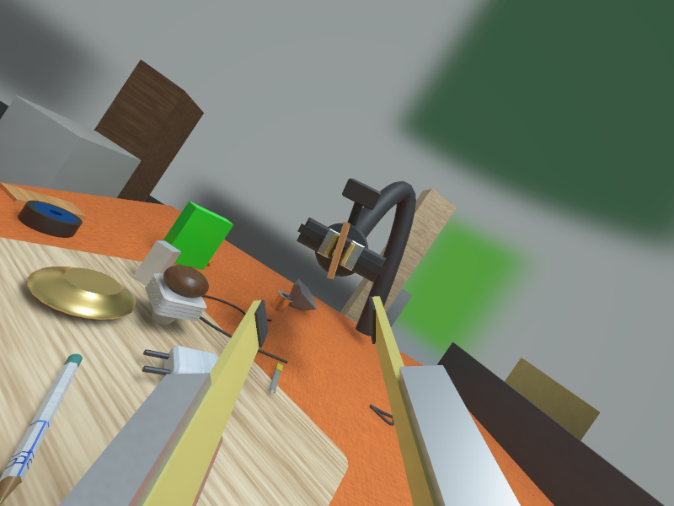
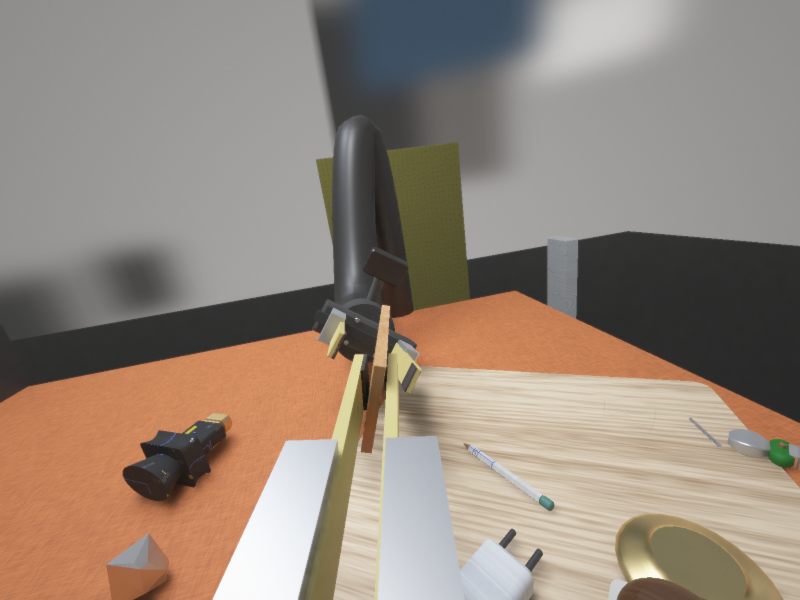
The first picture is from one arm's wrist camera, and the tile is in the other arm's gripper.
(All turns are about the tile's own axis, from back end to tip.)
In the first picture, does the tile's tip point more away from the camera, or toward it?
Toward
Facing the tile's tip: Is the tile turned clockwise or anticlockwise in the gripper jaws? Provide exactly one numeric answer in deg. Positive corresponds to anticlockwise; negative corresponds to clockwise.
11
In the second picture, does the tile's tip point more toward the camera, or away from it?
Away
